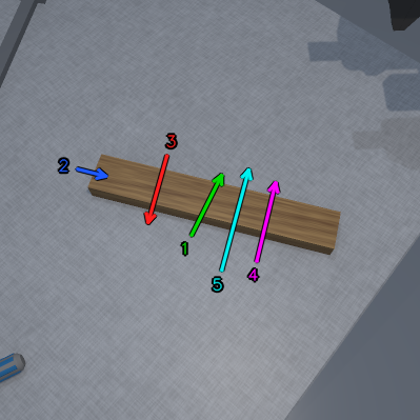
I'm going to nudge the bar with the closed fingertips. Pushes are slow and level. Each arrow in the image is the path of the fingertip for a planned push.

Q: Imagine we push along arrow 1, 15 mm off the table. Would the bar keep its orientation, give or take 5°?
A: No
